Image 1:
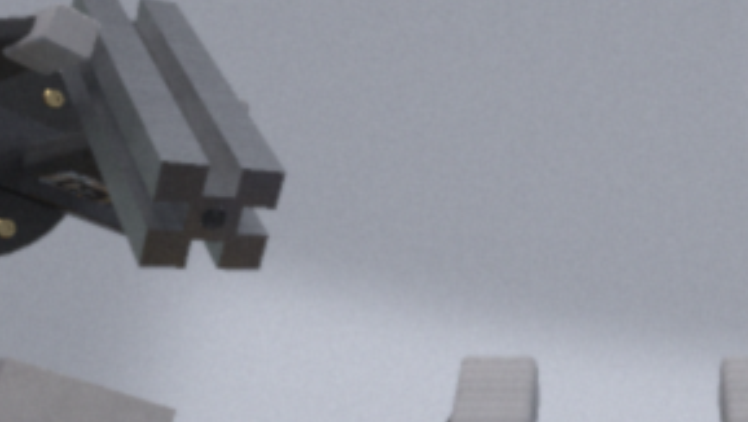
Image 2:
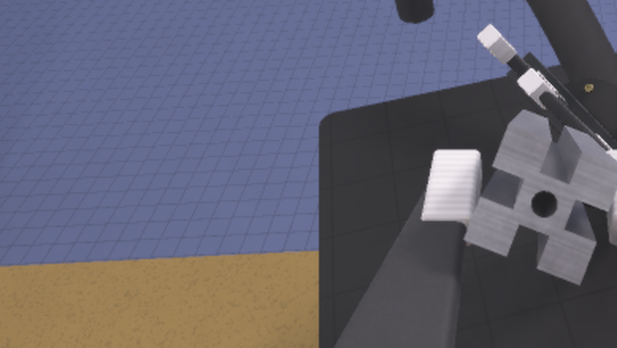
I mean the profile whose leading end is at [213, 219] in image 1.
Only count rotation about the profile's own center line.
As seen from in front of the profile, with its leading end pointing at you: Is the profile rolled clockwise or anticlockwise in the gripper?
anticlockwise
